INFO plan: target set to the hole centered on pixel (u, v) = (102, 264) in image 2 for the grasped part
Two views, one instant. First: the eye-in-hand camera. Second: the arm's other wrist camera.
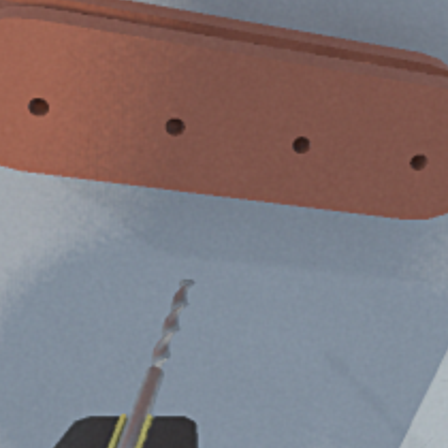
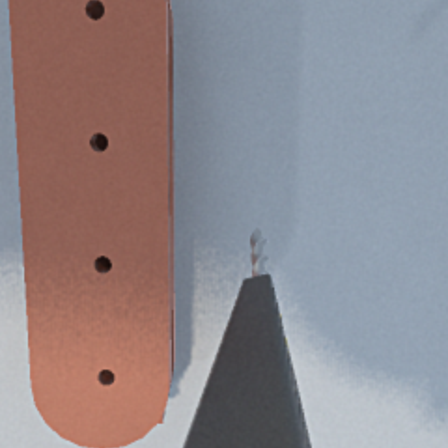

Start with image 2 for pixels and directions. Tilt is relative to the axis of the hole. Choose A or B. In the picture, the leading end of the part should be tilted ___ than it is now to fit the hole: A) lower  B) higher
A

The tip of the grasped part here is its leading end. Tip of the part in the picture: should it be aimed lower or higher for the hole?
lower

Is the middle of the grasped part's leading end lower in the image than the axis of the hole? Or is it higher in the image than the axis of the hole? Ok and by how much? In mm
6.3 mm higher

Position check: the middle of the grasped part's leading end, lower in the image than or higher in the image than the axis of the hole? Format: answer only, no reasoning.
Higher

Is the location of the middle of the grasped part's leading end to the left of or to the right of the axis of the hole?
Right

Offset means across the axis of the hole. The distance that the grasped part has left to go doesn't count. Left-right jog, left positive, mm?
31.1 mm
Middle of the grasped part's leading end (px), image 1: [187, 282]
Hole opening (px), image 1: [175, 127]
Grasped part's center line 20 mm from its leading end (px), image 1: [166, 341]
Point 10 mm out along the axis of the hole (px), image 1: [175, 151]
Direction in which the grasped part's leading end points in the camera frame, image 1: [0.02, -0.46, 0.89]
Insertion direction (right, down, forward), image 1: [-0.17, -0.50, 0.85]
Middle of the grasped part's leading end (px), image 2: [258, 235]
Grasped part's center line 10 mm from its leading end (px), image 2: [259, 254]
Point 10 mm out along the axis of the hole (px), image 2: [94, 274]
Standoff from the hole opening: 4.1 mm
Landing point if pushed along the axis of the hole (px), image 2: [257, 233]
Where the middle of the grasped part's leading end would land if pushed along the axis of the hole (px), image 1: [187, 271]

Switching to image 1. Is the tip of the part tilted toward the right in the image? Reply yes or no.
yes

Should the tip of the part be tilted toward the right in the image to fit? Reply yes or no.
no

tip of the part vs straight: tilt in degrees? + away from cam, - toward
+2°

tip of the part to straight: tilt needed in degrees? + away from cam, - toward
-2°
